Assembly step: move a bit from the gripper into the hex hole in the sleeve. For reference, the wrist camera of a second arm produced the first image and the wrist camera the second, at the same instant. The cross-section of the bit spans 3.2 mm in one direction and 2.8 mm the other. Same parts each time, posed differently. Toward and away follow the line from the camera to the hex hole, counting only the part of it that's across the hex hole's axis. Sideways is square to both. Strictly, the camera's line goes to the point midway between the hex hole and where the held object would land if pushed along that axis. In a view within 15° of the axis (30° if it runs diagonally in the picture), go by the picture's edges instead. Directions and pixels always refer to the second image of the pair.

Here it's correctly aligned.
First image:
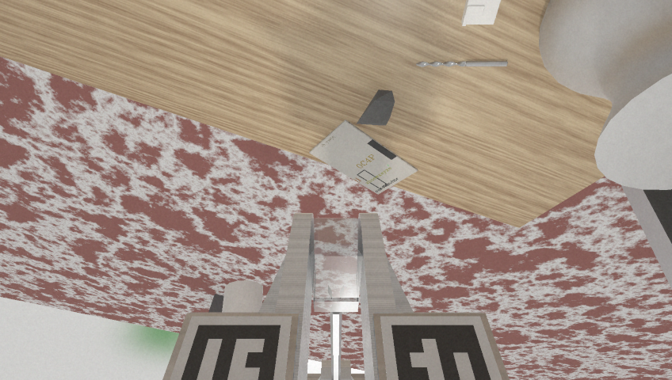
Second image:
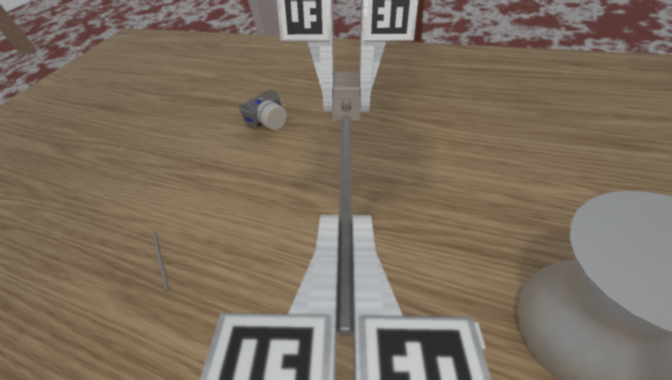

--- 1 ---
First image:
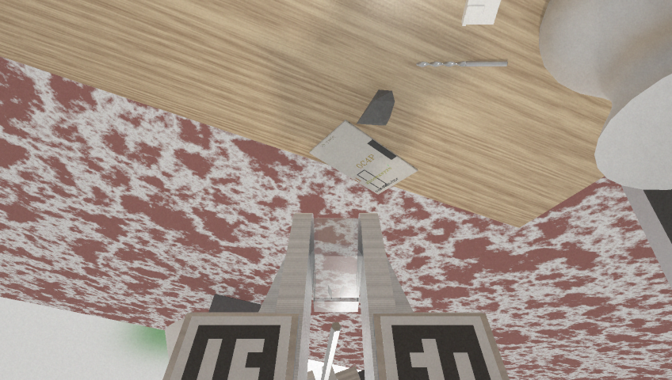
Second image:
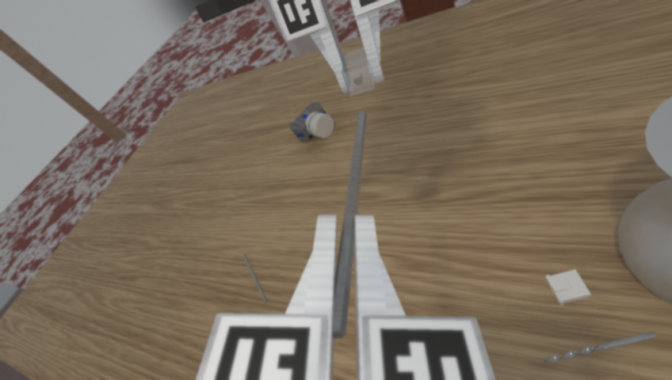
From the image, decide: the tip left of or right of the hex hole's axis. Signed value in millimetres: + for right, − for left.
0.6
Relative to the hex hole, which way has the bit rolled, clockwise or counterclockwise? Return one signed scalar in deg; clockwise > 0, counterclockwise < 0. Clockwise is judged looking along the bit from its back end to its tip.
12
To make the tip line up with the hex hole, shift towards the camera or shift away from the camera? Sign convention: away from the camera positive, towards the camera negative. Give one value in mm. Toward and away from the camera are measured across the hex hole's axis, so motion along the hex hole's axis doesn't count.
-2.3
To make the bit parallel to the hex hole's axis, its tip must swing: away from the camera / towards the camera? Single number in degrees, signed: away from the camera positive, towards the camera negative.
2
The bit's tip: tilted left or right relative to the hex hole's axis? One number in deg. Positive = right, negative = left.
5

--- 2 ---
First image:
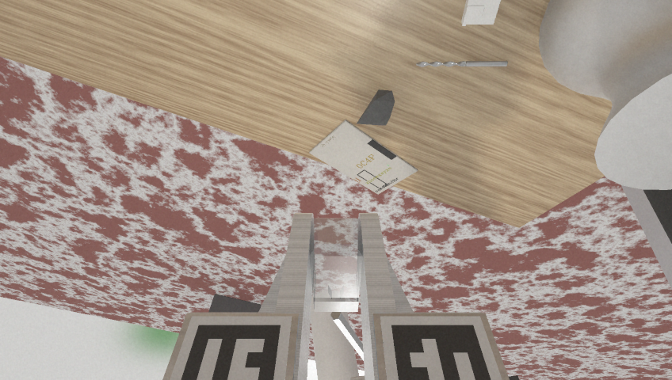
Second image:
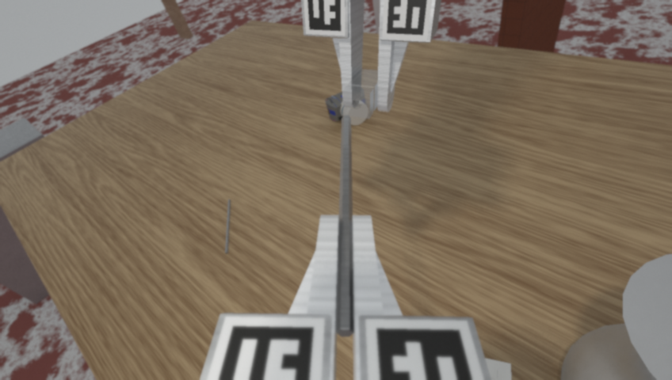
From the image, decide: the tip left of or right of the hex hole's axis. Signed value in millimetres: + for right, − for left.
-0.1
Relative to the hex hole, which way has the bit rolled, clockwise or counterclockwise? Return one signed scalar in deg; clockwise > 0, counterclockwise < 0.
1
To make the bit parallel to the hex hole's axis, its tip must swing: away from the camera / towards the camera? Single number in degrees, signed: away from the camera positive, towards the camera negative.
-10
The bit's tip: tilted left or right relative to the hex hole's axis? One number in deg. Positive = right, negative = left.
-16

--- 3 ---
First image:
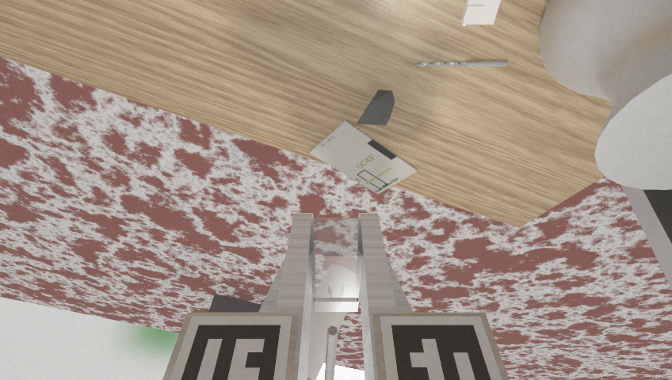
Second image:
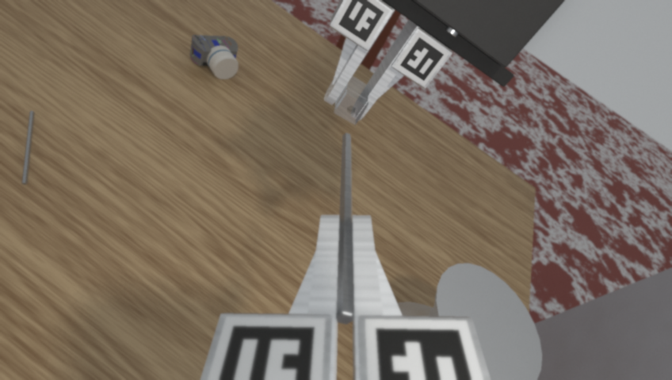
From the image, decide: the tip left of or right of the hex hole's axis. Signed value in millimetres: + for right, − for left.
-1.1
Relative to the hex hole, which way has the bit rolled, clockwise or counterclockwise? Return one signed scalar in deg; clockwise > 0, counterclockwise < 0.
-13
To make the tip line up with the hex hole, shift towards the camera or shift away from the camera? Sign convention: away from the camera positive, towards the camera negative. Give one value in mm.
0.0
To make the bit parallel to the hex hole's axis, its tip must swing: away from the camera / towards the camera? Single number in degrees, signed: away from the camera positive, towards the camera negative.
-7
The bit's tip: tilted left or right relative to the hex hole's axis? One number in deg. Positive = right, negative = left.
-1

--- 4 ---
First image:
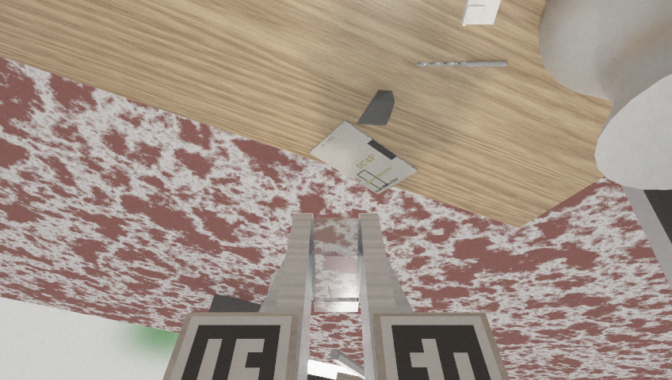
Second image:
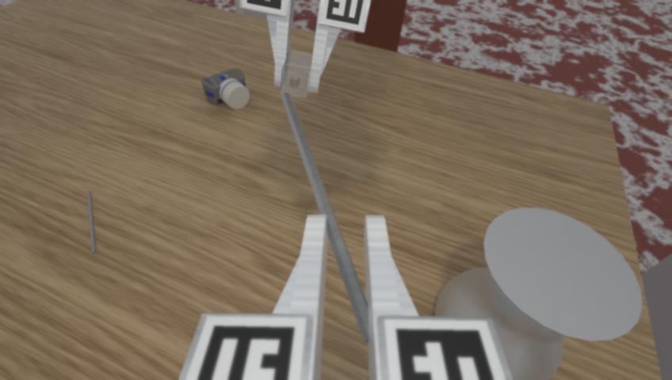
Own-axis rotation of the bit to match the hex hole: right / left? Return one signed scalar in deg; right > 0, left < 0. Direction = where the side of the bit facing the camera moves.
4
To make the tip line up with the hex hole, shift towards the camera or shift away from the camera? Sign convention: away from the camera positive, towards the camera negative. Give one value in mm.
5.5
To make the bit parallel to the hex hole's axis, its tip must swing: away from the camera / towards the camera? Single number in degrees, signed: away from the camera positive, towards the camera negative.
4
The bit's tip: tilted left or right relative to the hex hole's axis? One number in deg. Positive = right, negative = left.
-21
